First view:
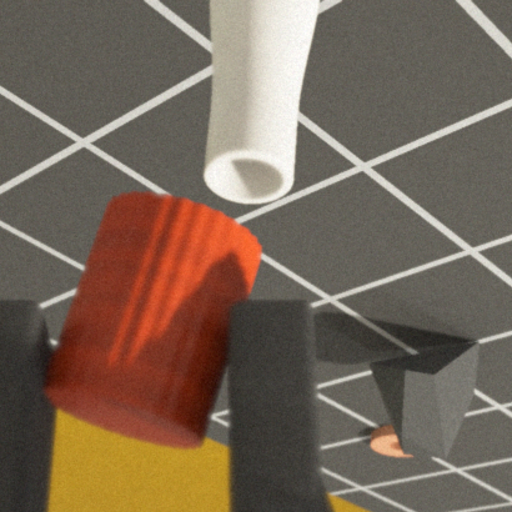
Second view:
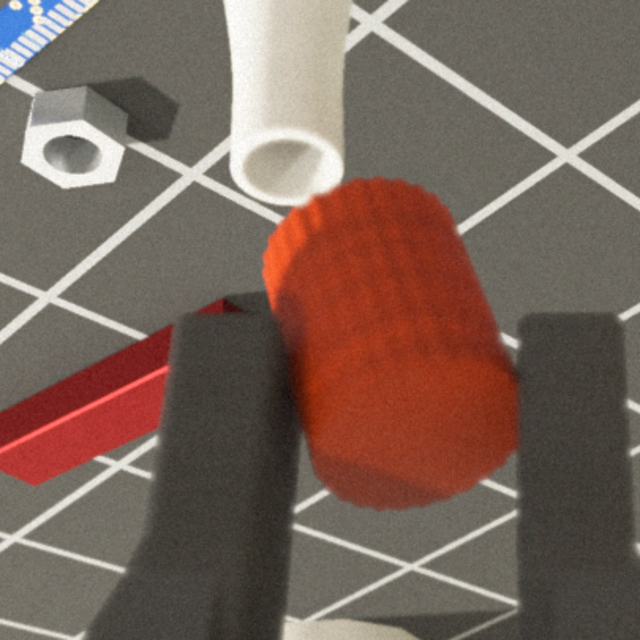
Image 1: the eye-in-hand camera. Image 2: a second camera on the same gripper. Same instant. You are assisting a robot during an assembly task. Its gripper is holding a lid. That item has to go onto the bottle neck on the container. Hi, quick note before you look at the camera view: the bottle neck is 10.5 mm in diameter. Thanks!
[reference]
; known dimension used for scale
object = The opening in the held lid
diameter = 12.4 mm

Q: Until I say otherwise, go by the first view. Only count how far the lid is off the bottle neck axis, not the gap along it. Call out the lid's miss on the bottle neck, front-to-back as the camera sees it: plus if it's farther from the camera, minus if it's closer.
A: -1.8 mm
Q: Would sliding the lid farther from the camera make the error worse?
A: No
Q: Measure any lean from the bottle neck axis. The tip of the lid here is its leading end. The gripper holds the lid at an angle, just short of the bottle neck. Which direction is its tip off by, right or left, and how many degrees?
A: Right, 11.2 degrees
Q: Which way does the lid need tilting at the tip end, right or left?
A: Left
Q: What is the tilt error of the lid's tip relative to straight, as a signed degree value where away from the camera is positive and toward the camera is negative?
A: -9.4°
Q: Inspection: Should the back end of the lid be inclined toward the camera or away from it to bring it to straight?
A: The back end should be inclined 9.4° toward the camera.
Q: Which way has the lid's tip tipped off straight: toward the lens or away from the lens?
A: Toward the lens, by 9.4°.
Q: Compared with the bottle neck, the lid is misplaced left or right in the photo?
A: Left
